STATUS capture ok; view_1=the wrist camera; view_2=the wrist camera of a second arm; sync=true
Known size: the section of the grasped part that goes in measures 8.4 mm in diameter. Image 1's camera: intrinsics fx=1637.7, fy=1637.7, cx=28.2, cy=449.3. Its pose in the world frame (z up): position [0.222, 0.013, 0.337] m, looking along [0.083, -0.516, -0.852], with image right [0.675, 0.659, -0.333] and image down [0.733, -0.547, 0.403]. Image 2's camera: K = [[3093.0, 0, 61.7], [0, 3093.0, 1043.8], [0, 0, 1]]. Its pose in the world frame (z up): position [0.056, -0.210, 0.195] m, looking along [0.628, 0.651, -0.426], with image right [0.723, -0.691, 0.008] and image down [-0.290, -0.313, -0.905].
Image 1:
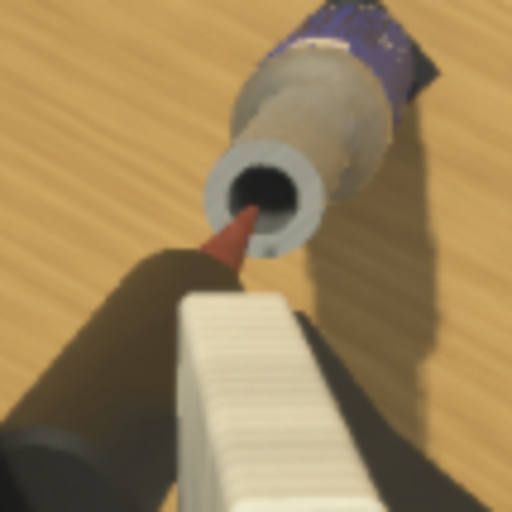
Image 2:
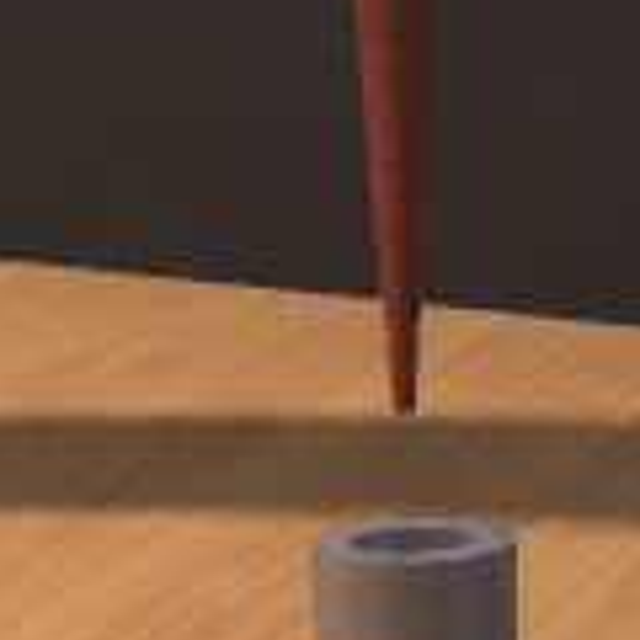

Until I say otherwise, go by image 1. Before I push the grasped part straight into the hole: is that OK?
Yes. It's lined up and straight, so guide it straight in.
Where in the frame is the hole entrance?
(262, 199)
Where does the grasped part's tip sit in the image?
(252, 212)
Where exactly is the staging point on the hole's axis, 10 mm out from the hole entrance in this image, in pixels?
(252, 216)
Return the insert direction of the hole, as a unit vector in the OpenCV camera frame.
[0.26, -0.35, 0.90]
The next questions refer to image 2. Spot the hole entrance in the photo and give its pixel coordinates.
(413, 540)
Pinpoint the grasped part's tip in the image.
(404, 410)
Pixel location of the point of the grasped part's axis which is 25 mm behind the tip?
(397, 67)
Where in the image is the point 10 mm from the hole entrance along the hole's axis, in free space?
(410, 410)
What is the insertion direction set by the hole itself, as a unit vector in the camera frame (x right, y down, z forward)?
[0.06, 0.93, 0.36]
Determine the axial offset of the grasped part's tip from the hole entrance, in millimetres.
10.0 mm
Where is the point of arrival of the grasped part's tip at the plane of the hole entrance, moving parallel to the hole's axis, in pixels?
(407, 540)
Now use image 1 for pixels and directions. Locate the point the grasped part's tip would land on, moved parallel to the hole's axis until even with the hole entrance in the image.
(262, 196)
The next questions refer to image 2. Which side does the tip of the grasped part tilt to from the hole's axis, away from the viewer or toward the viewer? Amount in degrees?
0 degrees
